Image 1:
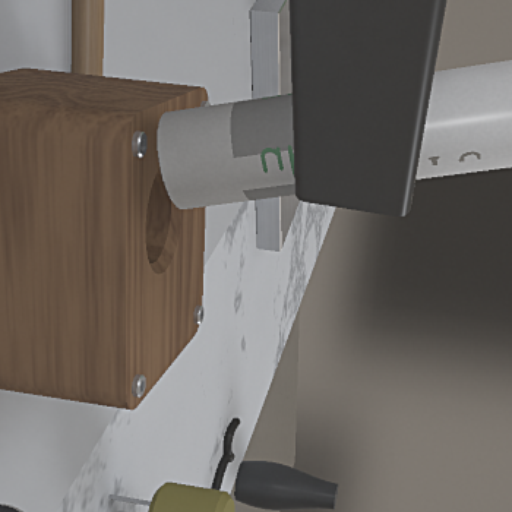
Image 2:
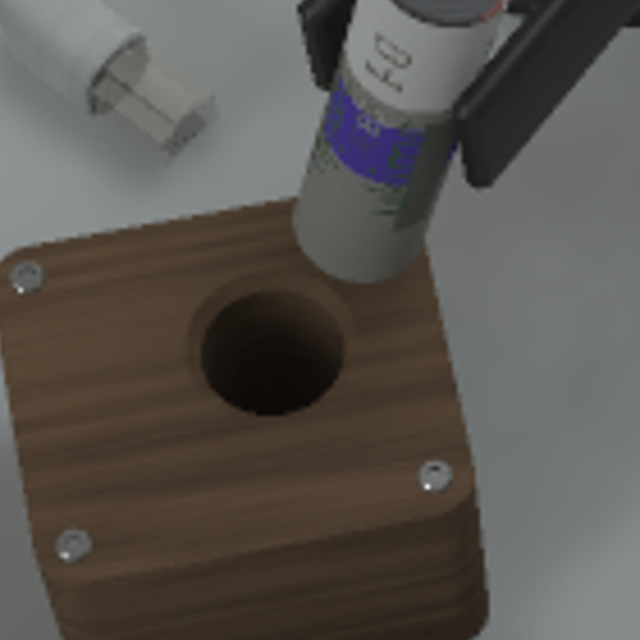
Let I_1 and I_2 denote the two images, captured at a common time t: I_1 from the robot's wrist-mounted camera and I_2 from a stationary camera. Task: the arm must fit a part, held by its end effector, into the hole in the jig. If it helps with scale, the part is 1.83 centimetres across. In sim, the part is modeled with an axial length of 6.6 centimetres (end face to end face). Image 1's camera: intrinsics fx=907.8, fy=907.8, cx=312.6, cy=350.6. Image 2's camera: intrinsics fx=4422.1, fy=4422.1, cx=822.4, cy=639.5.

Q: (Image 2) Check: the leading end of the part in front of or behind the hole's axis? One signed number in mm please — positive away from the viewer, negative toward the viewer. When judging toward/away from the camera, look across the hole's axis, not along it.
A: +13
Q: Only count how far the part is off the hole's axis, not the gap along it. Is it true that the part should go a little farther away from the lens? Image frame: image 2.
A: No
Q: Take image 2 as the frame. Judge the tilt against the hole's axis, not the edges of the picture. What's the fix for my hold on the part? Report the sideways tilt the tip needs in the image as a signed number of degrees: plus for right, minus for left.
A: 14°
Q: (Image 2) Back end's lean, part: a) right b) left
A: a
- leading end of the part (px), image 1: (173, 161)
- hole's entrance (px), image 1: (165, 217)
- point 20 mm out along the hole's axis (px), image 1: (257, 229)
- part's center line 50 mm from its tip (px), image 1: (437, 124)
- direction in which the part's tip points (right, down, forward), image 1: [-0.98, 0.09, 0.19]
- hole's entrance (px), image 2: (271, 345)
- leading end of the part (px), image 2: (358, 227)
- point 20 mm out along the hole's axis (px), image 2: (257, 273)
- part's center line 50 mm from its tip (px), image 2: (423, 30)
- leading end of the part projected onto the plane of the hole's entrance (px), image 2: (361, 248)
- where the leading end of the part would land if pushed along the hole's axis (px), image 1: (144, 157)
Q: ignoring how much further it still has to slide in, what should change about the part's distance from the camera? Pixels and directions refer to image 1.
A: make it farther
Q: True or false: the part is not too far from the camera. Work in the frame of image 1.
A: True
